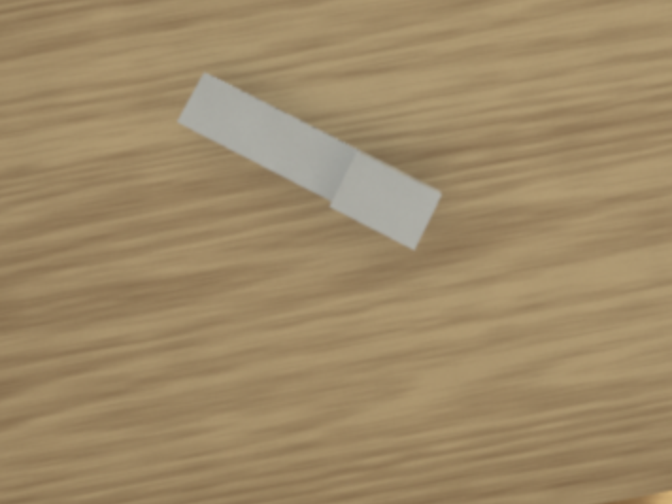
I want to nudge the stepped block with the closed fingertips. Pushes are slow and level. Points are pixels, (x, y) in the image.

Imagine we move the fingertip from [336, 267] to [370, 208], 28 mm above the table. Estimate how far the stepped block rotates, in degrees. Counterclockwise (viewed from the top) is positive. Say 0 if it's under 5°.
23

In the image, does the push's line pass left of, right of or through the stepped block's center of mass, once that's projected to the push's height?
Right of it

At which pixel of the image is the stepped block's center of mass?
[331, 168]

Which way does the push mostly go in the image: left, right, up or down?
up
